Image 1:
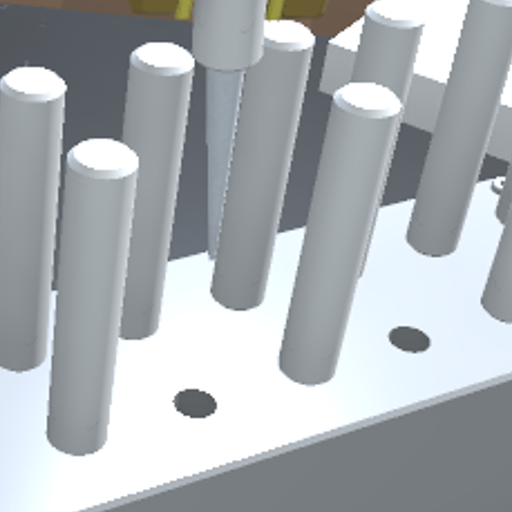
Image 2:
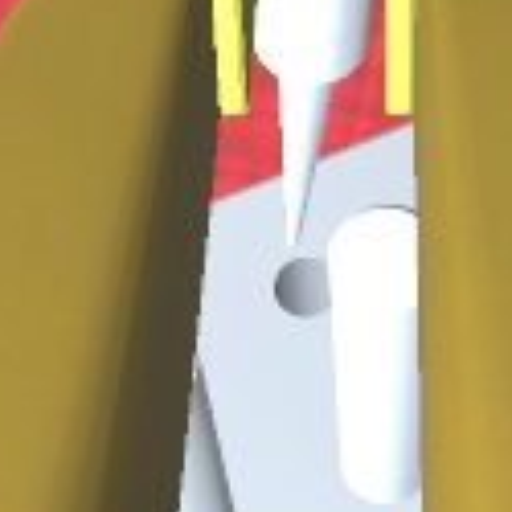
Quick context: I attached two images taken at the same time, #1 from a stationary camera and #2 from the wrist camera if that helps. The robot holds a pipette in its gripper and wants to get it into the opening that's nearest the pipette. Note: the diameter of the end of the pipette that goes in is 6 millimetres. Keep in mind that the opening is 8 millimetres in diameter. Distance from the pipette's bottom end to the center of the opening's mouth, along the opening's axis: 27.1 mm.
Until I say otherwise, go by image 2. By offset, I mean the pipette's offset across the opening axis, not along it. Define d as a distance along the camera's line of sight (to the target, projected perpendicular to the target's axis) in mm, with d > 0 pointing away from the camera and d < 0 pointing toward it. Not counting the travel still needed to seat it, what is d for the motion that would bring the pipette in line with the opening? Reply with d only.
6.5

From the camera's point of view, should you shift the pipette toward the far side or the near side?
The far side

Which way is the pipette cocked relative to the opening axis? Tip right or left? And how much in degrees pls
Left, 5 deg

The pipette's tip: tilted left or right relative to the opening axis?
Left

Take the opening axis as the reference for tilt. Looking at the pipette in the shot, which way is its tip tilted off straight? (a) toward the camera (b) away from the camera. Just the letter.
a

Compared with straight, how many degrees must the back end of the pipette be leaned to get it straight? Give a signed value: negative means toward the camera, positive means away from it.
-2°

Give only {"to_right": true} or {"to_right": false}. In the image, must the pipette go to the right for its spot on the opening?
{"to_right": true}

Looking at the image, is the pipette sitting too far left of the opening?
Yes

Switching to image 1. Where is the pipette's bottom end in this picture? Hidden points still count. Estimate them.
[212, 258]

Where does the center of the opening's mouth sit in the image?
[194, 403]

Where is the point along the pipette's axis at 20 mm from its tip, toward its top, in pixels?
[219, 160]

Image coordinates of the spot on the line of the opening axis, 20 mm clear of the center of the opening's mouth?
[209, 315]

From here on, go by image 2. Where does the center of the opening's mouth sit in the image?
[306, 286]

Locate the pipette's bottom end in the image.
[293, 241]

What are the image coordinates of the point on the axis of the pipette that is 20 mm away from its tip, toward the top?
[301, 146]

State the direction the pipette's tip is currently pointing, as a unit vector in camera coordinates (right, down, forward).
[-0.08, 0.62, 0.78]

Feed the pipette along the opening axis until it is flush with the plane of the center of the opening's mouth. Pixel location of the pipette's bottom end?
[302, 337]

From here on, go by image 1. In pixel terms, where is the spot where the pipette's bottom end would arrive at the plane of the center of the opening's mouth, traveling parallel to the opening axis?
[192, 379]
